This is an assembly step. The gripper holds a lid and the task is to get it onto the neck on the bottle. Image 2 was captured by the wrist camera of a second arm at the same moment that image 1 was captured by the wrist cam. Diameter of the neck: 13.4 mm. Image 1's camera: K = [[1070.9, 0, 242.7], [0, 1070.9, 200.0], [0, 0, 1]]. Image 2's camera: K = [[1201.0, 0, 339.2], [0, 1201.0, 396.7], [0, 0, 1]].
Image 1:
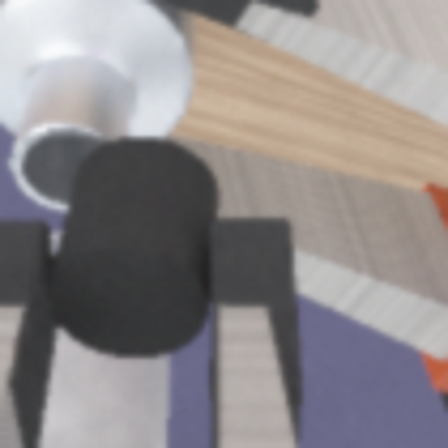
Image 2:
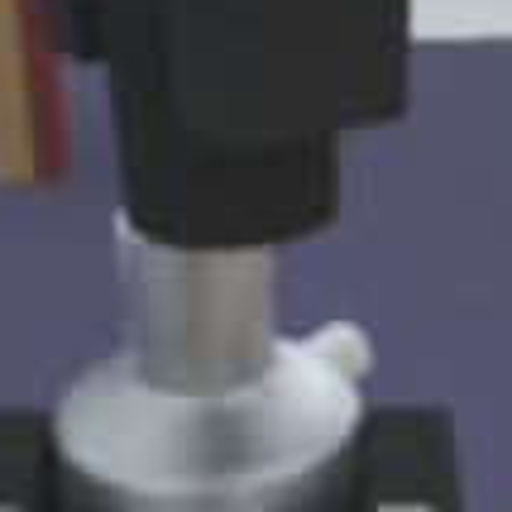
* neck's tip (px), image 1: [68, 170]
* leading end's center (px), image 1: [147, 191]
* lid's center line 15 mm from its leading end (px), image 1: [131, 283]
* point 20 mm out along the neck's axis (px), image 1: [47, 292]
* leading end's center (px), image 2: [234, 214]
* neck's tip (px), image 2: [191, 213]
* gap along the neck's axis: 3.2 mm
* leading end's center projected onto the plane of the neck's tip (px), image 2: [236, 251]
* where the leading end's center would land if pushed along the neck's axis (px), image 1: [148, 174]
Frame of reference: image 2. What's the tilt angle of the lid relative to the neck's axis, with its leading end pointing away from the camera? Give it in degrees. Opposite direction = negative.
-3
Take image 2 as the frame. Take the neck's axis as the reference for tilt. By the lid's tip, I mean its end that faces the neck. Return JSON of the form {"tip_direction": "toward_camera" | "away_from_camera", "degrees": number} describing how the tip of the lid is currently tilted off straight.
{"tip_direction": "toward_camera", "degrees": 3}
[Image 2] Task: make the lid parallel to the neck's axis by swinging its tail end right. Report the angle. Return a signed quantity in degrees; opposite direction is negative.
1
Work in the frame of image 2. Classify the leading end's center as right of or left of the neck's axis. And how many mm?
right, 3.5 mm
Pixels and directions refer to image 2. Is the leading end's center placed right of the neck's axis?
yes
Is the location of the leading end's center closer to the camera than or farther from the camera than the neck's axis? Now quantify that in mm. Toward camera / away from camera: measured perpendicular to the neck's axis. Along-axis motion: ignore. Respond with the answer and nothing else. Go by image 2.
closer, 8.9 mm
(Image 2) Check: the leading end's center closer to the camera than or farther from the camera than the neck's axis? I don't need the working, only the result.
closer
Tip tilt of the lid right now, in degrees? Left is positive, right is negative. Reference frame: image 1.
-3°
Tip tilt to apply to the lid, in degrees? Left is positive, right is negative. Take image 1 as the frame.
+3°
